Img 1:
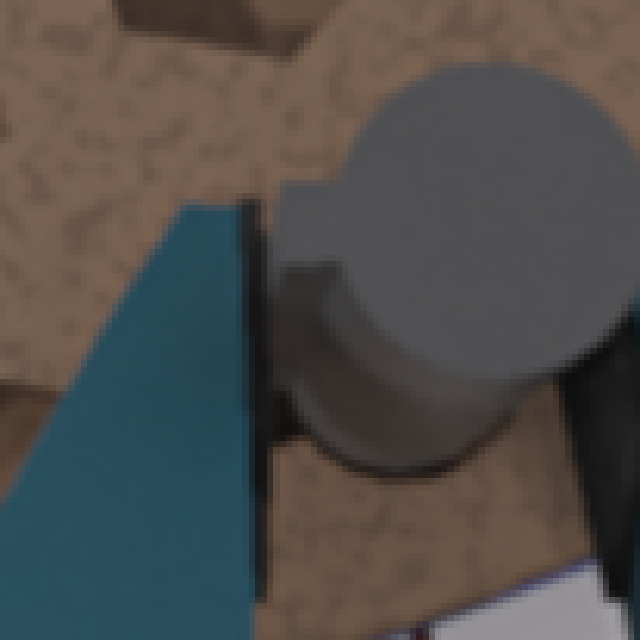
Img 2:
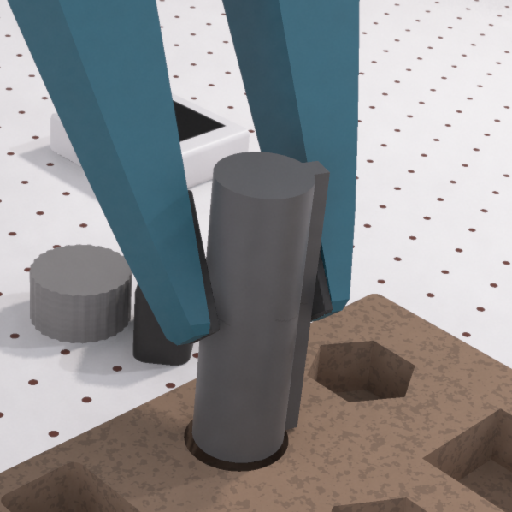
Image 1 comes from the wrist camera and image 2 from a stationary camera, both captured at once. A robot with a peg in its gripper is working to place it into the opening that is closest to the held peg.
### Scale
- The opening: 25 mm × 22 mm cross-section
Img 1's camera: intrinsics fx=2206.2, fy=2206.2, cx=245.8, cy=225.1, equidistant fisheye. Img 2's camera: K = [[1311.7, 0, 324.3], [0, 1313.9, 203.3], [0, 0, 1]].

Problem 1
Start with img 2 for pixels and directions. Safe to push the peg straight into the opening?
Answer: Not yet. Twist the peg 18° counterclockwise, as seen from its back end. Then push it straight in.
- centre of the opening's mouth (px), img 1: (401, 356)
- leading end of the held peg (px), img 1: (397, 360)
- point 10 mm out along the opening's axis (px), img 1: (414, 342)
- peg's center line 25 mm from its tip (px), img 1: (429, 314)
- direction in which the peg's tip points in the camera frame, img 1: [-0.03, 0.20, 0.98]
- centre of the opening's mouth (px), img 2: (236, 437)
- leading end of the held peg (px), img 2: (238, 432)
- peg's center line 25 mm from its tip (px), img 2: (248, 333)
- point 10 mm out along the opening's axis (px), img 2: (239, 398)
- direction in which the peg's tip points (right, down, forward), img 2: [-0.11, 0.88, 0.47]
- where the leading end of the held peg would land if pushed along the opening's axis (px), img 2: (237, 436)
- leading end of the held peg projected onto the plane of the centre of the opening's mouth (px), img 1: (396, 361)

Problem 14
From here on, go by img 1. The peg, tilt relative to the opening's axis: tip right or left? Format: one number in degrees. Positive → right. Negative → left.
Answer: 1
